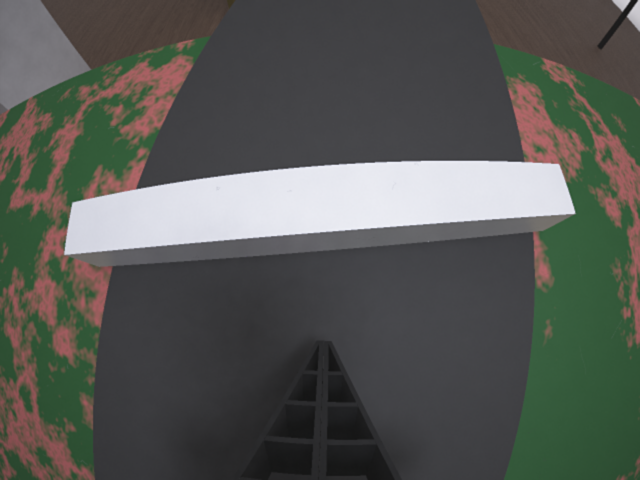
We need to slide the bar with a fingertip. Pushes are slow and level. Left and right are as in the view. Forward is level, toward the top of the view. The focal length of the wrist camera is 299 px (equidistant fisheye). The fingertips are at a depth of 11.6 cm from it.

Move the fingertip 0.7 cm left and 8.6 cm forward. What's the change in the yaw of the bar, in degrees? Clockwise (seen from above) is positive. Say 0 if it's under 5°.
18
